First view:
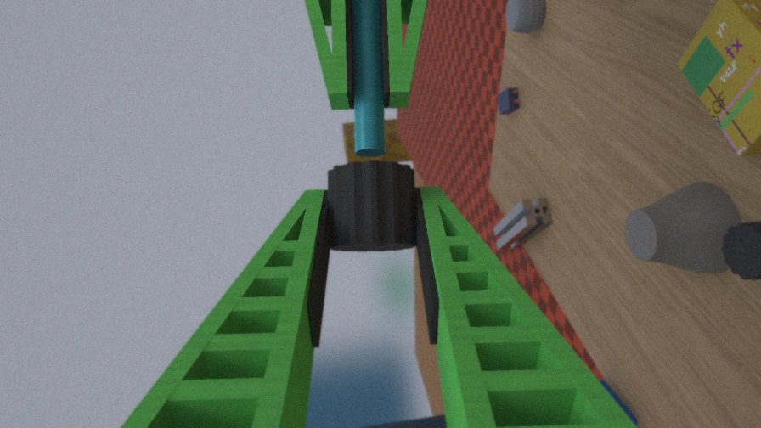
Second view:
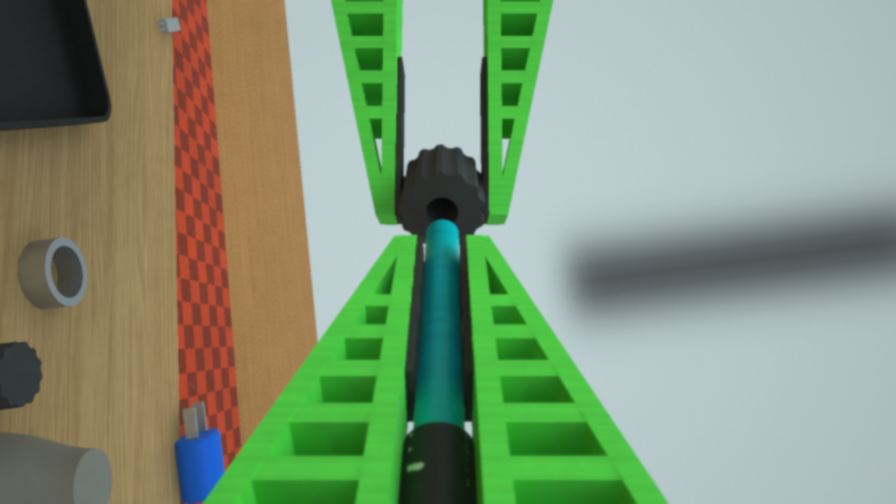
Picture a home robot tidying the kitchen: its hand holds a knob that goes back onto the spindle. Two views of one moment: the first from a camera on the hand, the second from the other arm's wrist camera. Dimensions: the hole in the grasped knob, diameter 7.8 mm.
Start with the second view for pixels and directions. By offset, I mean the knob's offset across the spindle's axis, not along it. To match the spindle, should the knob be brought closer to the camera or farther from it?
Farther
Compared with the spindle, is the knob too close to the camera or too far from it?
Too close
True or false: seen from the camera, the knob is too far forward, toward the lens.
True
